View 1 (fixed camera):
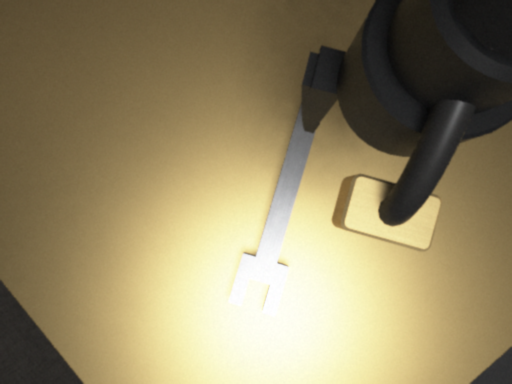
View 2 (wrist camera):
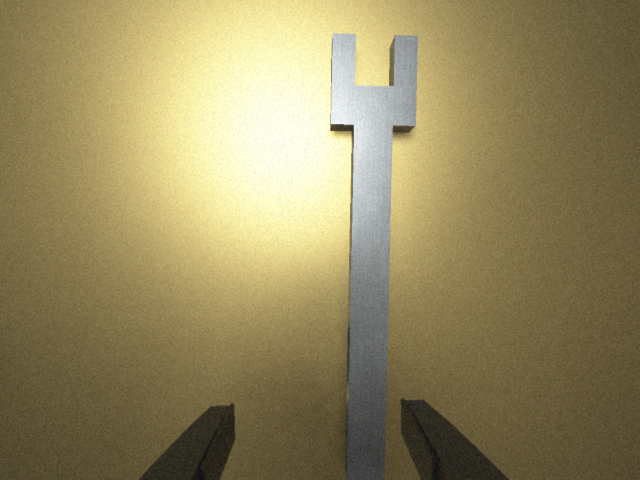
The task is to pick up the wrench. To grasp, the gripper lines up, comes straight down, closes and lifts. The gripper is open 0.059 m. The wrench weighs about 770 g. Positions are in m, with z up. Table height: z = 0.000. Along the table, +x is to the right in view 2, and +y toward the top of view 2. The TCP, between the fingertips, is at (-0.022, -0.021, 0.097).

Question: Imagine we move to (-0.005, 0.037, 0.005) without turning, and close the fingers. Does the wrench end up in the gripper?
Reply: Yes.
